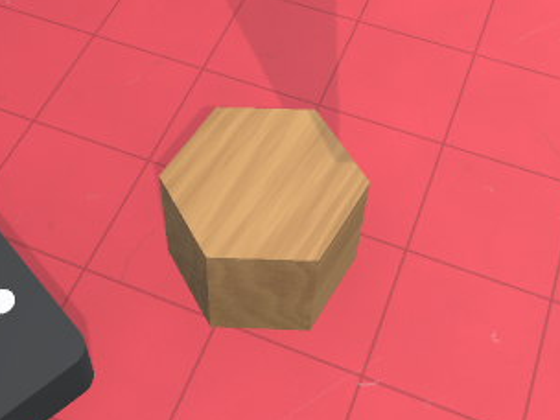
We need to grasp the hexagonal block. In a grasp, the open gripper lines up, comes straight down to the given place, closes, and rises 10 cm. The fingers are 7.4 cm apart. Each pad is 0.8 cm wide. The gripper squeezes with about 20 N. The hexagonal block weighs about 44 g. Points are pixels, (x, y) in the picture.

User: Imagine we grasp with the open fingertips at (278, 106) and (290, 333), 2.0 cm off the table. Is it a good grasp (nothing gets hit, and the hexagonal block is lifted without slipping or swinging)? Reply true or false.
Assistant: true
